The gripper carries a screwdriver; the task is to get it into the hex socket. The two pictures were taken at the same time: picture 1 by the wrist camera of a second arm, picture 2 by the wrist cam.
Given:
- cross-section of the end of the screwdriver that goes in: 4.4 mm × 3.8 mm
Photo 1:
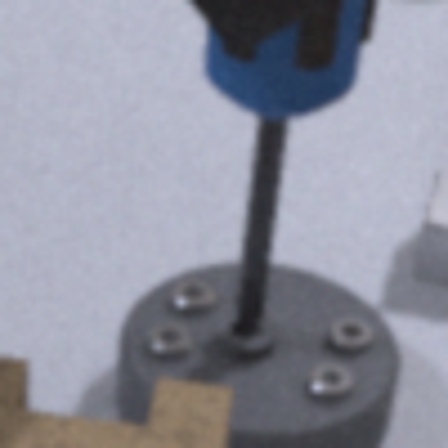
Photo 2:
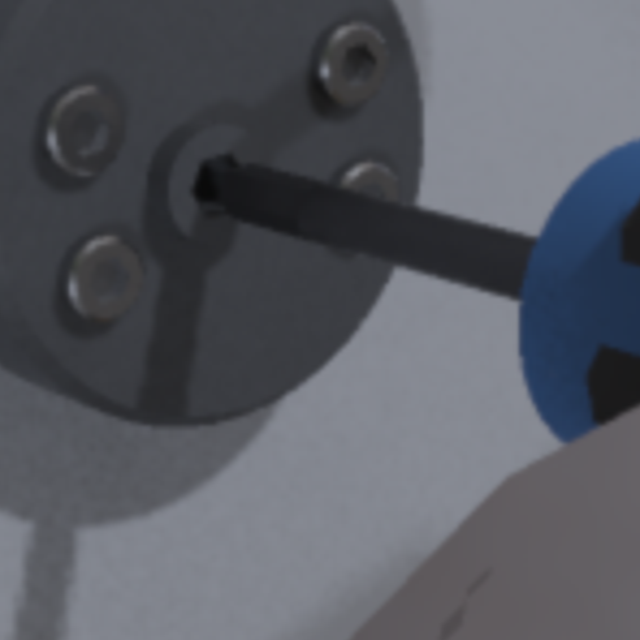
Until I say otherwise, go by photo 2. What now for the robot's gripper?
It's lined up and straight, so guide it straight in.
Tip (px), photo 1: [248, 315]
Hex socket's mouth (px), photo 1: [246, 328]
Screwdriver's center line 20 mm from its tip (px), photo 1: [262, 205]
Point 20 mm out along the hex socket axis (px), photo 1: [259, 218]
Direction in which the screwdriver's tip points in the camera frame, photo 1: [-0.01, 0.70, 0.72]
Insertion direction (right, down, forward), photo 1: [-0.01, 0.70, 0.72]
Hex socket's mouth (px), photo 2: [219, 185]
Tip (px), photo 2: [240, 190]
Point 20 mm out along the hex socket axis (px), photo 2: [388, 232]
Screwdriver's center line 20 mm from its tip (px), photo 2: [411, 237]
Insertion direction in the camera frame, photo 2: [-0.67, -0.22, 0.71]
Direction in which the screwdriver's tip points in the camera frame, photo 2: [-0.67, -0.22, 0.71]
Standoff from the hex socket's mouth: 0.24 cm
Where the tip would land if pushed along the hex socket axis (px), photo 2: [221, 185]
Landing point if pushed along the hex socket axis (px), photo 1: [246, 328]
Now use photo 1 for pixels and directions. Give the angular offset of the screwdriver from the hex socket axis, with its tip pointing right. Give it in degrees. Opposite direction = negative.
0
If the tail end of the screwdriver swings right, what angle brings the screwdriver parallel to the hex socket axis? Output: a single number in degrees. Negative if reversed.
0
